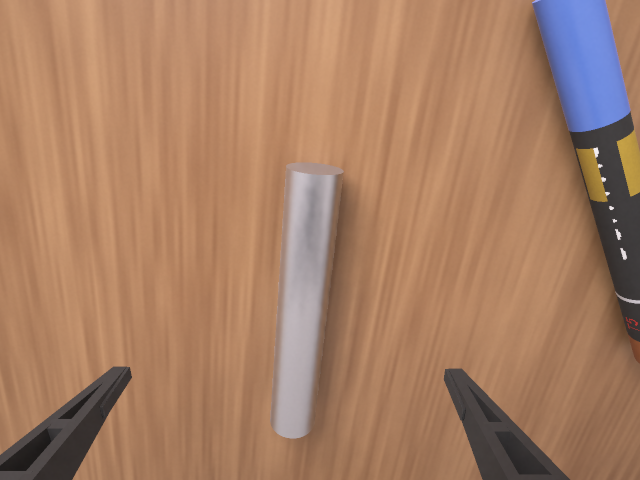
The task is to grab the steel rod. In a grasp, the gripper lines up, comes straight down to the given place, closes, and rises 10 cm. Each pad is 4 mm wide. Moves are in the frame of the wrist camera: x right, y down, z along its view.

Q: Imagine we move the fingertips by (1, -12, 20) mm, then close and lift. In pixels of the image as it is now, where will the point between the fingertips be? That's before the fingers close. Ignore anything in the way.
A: (295, 320)

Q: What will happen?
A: It slips out of the fingers as they lift.

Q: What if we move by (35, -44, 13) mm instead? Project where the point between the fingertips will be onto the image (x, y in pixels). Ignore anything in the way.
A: (394, 230)

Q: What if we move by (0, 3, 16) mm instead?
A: (291, 364)

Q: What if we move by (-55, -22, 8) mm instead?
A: (122, 297)

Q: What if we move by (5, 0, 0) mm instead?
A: (302, 372)

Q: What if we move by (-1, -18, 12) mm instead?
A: (286, 307)
